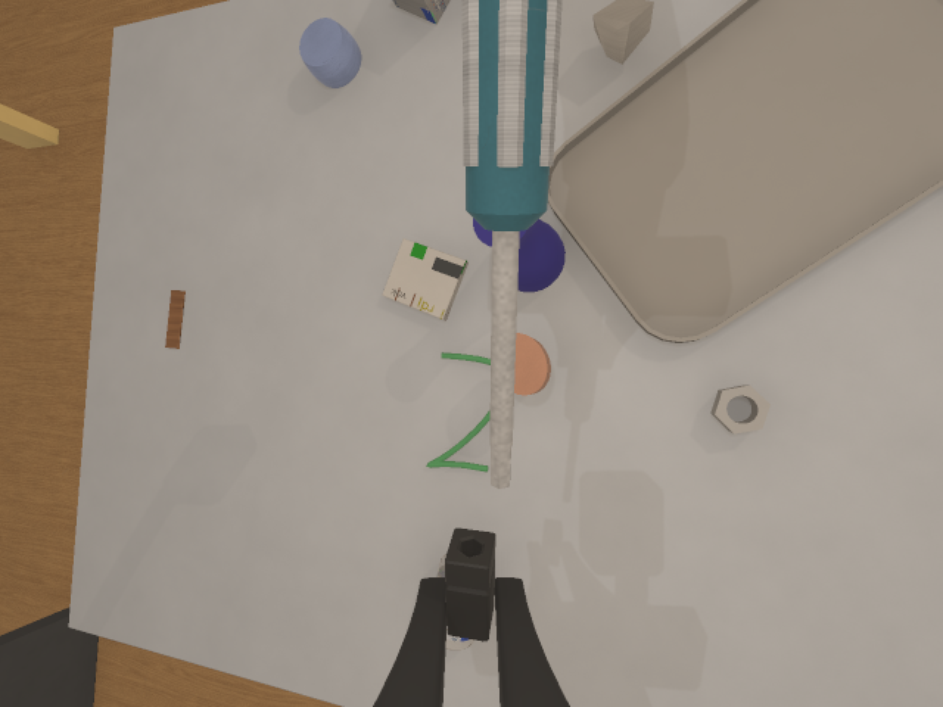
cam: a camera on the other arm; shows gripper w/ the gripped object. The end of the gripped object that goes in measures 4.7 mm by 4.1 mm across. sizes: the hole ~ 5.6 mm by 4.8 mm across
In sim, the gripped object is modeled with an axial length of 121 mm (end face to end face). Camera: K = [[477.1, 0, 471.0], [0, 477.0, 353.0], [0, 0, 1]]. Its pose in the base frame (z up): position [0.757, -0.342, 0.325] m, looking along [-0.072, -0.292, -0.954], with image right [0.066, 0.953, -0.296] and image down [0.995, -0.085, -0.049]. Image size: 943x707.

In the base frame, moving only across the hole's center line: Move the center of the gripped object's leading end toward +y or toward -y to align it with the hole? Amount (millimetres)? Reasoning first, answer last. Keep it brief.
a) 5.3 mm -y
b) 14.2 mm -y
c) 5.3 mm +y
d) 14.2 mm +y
Move to the right ≈ -6.3 mm, along [0.08, 0.96, -0.27]
Move further from the camera ≈ -3.4 mm, along [-0.45, -0.21, -0.87]
y: -6.3 × 0.96 + -3.4 × -0.21 = -5.3 mm
Answer: a

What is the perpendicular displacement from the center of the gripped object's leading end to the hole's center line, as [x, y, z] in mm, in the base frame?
[1.0, -5.4, 4.6]

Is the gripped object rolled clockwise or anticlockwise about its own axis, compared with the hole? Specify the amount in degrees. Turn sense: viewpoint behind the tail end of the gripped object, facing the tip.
anticlockwise, 2 degrees

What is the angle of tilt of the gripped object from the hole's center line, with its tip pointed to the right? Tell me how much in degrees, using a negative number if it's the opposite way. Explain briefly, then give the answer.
Tip at (500, 483)
50 mm back along its center line: (505, 249)
If it were straight, that would be at (505, 249)
The difference has a component of 0.0 px to the right
At about 5.73 px/mm, that's 0.0 / 5.73 = 0.0 mm
Its tail end leans asin(0.0 / 50) = 0° that way
Answer: 0

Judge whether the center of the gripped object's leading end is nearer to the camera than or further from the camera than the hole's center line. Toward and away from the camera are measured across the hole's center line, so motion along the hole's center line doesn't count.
further

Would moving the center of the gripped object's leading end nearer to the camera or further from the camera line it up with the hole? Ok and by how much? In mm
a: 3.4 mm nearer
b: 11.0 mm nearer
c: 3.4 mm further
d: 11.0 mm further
a

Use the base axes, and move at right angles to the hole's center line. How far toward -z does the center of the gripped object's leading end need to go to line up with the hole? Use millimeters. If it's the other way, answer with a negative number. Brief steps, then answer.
Move to the right ≈ -6.3 mm, along [0.08, 0.96, -0.27]
Move further from the camera ≈ -3.4 mm, along [-0.45, -0.21, -0.87]
z: -6.3 × -0.27 + -3.4 × -0.87 = 4.7 mm
Answer: -4.7

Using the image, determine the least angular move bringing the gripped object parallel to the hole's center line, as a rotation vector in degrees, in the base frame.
[0, 0, 0]

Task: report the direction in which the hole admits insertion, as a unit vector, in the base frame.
[0.89, -0.19, -0.42]

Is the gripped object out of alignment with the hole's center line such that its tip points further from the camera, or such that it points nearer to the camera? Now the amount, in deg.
0 degrees

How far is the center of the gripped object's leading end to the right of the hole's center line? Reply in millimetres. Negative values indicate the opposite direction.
6.3

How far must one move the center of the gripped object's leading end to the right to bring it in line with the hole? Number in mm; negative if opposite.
-6.3
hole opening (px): (470, 546)
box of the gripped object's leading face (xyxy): [490, 476, 510, 489]
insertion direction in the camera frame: [0.01, 0.92, 0.39]
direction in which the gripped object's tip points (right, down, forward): [0.01, 0.92, 0.39]
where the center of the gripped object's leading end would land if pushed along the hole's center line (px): (499, 535)
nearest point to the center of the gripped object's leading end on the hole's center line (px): (470, 492)
